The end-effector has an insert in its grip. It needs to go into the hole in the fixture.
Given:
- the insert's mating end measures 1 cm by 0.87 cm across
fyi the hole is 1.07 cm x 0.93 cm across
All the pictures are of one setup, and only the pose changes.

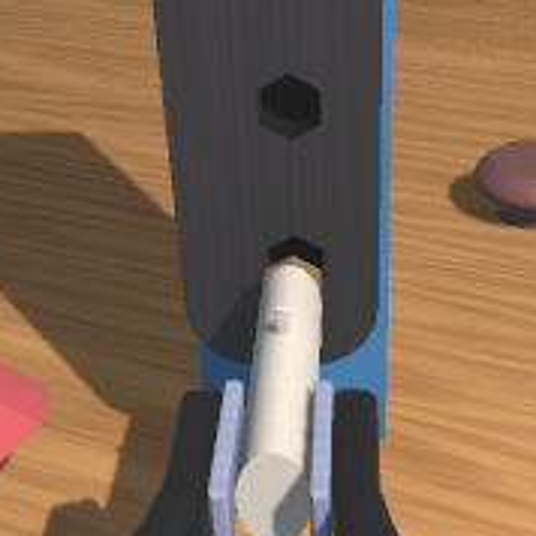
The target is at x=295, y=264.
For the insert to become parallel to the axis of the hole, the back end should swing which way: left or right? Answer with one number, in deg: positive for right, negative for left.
0.0
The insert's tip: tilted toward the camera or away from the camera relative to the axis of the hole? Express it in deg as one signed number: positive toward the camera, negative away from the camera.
0.0
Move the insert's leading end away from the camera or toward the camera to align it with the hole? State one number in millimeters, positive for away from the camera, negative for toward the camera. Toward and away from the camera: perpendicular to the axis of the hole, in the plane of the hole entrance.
0.0

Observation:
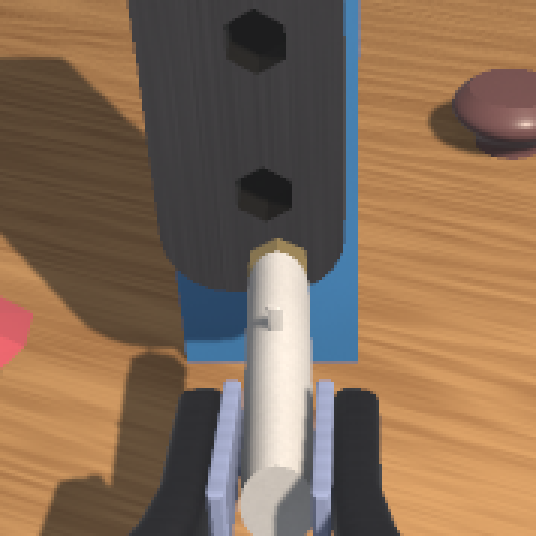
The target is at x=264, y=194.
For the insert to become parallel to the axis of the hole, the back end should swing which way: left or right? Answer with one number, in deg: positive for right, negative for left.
-3.3
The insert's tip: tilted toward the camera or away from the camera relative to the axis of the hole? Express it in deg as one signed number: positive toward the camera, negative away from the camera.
+1.5
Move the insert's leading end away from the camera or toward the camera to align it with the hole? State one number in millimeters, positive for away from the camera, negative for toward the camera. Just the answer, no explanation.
-0.9

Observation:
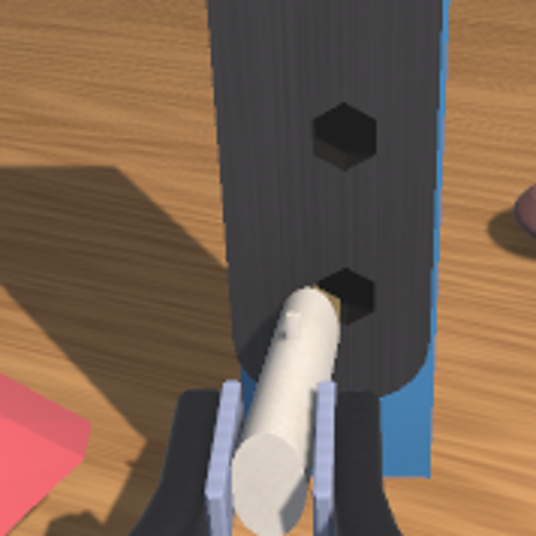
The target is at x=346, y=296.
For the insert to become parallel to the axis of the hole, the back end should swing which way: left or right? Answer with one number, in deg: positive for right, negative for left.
+3.8
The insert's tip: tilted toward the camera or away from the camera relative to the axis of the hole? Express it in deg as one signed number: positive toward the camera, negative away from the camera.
-6.4
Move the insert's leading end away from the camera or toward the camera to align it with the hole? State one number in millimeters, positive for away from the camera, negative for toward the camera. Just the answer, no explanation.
-2.9

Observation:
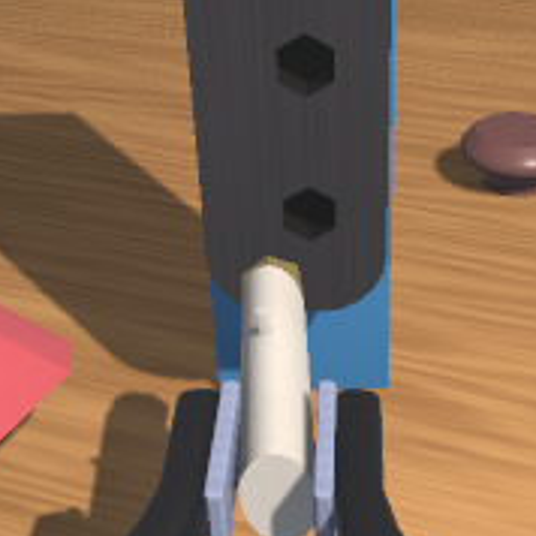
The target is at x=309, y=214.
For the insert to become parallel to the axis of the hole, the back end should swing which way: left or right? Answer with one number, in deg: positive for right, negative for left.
-2.5
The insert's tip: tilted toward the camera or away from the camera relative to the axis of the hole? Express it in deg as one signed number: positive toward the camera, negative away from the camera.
0.0
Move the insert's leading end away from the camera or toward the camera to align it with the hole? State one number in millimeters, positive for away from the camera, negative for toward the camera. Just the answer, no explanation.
-0.4

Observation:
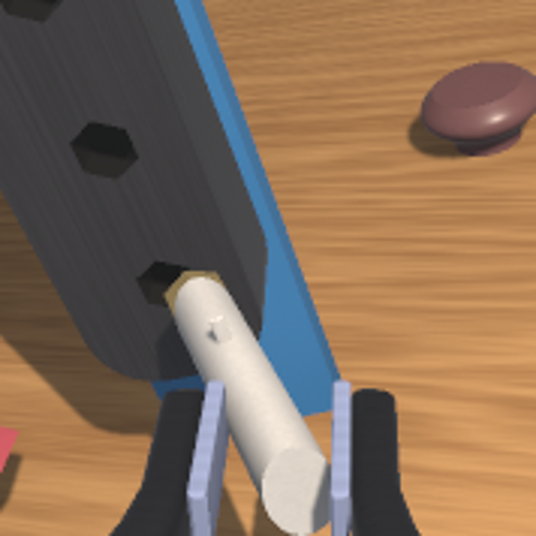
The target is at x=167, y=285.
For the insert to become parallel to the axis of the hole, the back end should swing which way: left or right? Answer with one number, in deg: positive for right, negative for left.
-19.0
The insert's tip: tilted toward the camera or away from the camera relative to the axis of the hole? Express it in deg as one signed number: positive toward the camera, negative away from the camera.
-10.6
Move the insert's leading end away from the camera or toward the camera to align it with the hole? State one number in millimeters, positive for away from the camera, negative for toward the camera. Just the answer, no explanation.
+9.5

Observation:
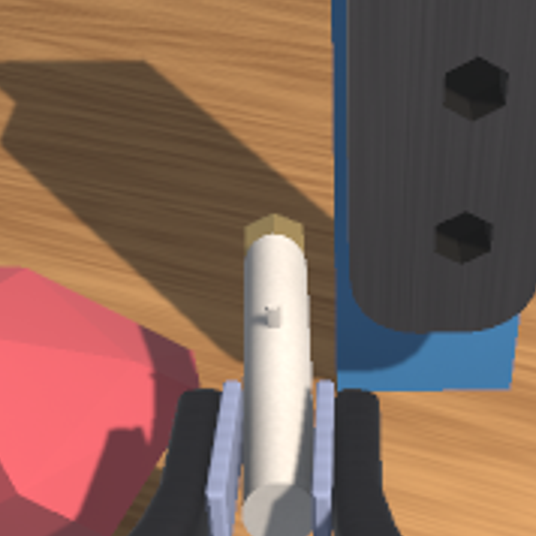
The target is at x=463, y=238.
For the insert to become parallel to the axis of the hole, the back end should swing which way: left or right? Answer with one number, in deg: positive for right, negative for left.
-1.5
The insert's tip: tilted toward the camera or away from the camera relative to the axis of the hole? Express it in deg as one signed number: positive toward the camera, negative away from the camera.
+8.4
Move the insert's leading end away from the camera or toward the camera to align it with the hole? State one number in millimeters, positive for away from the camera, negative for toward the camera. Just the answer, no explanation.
+9.2

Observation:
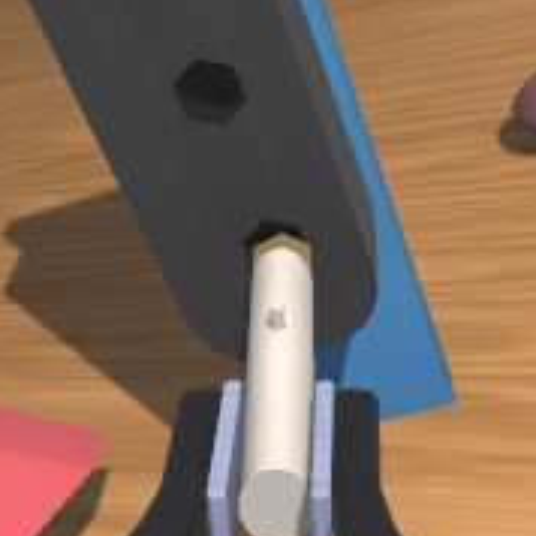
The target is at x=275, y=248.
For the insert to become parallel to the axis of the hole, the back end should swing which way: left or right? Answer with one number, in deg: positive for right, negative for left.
-3.1
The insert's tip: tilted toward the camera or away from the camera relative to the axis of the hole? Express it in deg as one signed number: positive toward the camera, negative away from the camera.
+7.0
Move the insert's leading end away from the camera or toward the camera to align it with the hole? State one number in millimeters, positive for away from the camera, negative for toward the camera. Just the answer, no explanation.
-0.5

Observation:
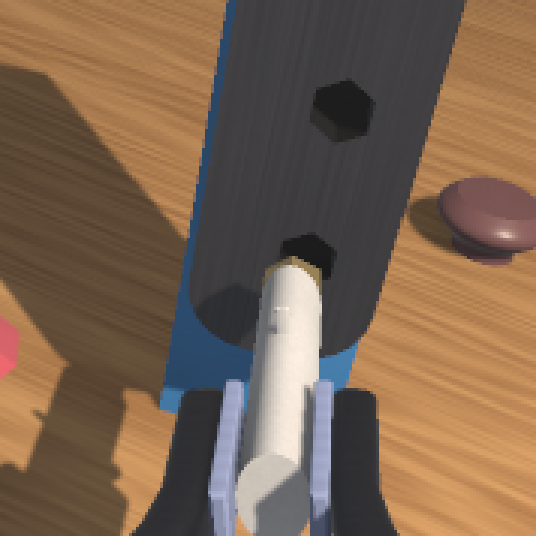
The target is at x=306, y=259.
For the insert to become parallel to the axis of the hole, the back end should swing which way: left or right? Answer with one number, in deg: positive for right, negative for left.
0.0
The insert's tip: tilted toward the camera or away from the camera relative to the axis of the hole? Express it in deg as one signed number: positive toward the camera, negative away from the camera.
0.0
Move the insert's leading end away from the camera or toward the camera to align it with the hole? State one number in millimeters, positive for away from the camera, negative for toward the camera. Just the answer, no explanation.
+1.9
